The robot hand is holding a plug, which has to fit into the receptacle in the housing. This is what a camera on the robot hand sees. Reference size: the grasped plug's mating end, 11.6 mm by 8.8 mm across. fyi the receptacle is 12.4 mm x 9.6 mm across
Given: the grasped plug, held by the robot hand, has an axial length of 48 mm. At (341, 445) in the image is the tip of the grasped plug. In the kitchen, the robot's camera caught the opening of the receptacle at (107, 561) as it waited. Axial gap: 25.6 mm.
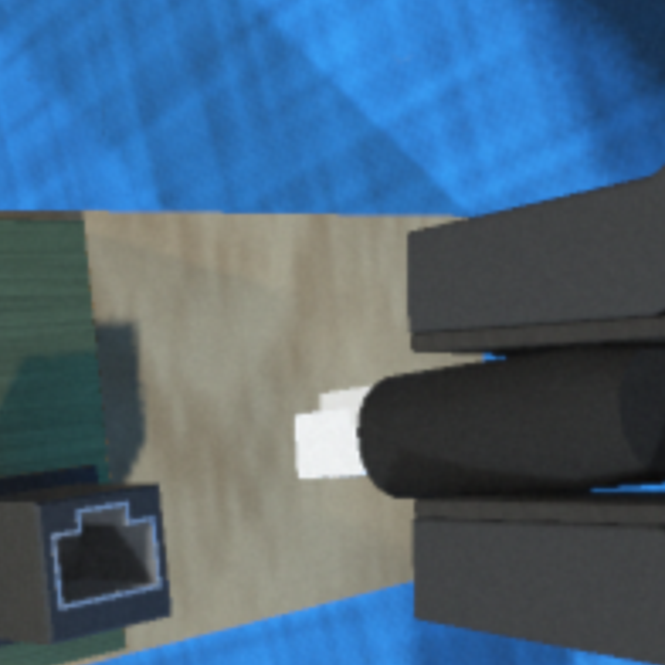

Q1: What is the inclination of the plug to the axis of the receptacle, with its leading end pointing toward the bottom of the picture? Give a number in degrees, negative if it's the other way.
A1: 2

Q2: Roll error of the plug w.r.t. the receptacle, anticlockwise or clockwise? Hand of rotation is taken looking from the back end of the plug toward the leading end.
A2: clockwise

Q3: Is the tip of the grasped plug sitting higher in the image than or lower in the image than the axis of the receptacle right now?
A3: higher

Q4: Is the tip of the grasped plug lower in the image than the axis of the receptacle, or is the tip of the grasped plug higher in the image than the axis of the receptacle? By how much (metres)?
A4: 0.0131 m higher

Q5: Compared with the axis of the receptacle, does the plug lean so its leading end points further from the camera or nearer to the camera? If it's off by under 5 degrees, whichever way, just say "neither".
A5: further

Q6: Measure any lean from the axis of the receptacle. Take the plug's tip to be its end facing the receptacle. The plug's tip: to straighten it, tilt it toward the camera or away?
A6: Toward, by 8°.

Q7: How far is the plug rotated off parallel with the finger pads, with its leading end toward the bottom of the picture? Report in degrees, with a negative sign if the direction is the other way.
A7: 3

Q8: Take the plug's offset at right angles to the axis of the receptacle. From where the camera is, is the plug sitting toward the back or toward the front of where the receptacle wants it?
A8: back
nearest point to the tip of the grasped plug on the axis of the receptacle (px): (253, 571)
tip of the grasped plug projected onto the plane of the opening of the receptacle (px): (194, 449)
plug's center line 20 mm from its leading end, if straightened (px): (480, 442)
